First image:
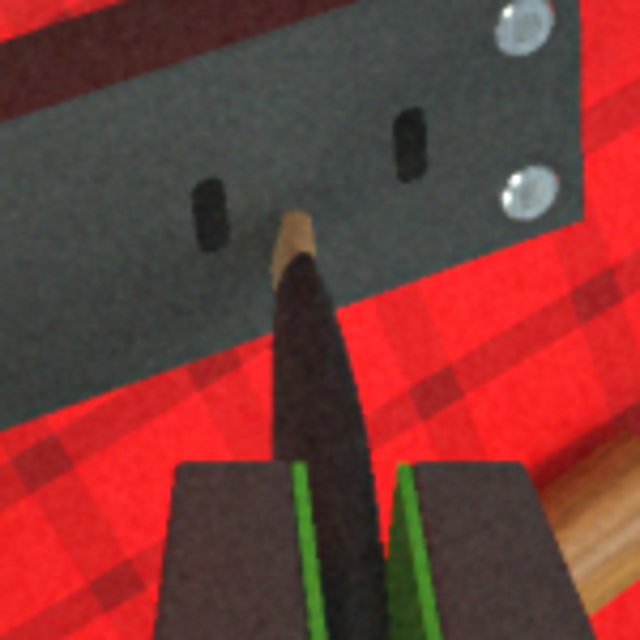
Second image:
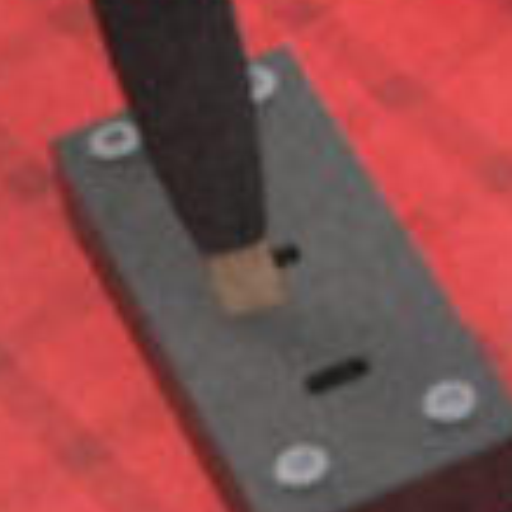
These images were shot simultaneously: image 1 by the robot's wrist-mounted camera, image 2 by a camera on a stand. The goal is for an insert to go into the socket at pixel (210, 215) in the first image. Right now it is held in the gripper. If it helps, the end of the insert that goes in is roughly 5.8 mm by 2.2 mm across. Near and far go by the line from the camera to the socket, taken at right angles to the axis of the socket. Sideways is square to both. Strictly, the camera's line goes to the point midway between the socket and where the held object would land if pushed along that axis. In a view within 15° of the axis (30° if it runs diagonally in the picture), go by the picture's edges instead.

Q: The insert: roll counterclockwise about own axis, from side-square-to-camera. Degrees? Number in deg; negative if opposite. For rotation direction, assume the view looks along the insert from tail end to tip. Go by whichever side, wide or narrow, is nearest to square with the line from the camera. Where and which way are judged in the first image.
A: -17

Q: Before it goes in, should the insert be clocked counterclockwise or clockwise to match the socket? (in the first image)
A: counterclockwise

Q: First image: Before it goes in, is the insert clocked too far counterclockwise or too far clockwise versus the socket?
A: clockwise

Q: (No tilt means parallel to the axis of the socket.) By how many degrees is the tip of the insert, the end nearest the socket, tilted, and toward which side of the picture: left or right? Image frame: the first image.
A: 18° to the right

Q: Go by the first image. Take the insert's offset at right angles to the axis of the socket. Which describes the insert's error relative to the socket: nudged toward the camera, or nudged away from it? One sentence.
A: It's nudged away from the camera.
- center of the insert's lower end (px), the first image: x=290, y=242
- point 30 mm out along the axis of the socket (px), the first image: x=390, y=431
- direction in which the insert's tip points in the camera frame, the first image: [0.00, -0.66, 0.75]
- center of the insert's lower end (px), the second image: x=251, y=306
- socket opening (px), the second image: x=269, y=262
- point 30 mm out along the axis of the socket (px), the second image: x=217, y=25
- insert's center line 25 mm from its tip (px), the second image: x=179, y=62
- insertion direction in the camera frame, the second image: [0.13, 0.83, 0.54]
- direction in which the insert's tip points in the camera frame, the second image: [0.25, 0.94, 0.23]
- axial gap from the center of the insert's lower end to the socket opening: 1.2 mm
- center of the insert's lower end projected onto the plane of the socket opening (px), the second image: x=253, y=316
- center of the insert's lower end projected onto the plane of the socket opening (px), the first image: x=284, y=234

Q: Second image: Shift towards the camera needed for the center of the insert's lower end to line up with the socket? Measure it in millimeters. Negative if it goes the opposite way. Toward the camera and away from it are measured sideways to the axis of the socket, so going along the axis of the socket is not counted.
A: -6.3
